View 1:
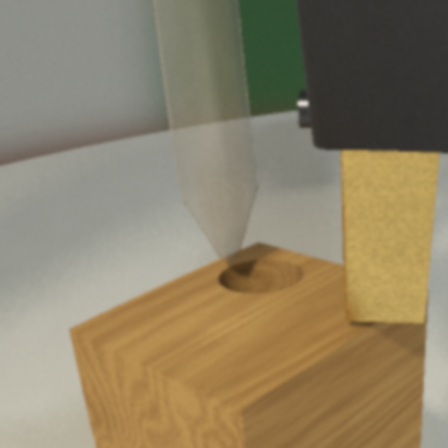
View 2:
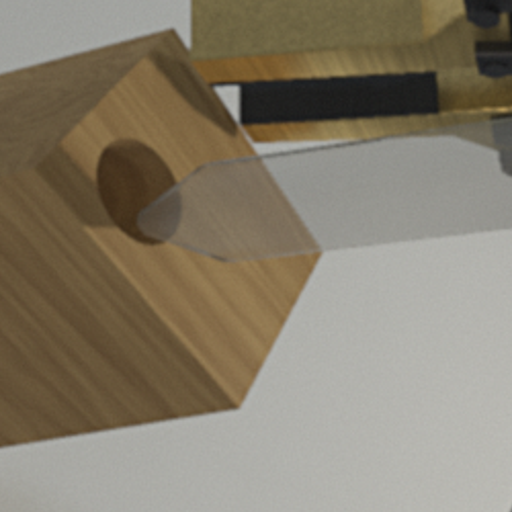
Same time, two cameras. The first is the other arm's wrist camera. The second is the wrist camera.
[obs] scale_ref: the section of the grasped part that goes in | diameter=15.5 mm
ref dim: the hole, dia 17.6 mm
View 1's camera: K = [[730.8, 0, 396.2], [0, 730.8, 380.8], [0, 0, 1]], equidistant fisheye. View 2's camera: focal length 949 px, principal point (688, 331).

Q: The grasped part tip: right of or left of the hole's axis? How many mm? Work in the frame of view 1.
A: left, 6.1 mm

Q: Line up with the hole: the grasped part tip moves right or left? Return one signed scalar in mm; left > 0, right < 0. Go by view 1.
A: -6.1

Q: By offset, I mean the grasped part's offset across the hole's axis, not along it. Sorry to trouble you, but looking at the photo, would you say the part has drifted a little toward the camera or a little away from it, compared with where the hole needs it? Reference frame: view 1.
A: away

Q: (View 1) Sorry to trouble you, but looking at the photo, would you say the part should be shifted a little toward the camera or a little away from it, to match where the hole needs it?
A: toward

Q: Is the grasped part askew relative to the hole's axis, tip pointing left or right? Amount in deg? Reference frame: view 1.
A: right, 4°

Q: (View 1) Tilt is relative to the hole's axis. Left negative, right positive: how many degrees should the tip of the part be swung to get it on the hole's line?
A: -4°

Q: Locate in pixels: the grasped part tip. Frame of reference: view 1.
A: (229, 256)

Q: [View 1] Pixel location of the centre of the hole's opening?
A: (261, 275)

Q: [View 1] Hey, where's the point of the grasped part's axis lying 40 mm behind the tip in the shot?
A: (202, 62)

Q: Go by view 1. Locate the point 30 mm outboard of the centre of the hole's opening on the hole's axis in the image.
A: (253, 129)

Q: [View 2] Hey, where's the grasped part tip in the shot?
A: (147, 222)

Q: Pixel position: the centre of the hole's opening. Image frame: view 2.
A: (141, 192)

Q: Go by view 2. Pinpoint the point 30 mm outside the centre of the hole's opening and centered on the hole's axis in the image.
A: (303, 155)

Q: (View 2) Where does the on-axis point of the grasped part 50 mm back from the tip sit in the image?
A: (434, 184)

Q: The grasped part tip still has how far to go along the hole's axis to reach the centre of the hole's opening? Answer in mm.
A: 3.3 mm

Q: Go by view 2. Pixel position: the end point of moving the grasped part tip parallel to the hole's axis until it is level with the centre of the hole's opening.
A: (129, 226)

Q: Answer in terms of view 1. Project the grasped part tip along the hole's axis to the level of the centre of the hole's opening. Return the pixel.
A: (230, 271)

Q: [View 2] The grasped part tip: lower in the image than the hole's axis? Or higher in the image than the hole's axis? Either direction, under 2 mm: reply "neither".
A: lower
